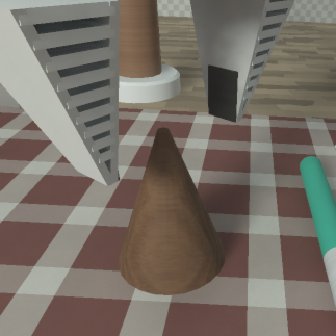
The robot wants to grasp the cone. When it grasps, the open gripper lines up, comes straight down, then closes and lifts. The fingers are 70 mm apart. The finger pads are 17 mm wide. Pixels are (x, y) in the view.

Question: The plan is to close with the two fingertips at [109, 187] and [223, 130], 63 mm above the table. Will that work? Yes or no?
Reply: Yes
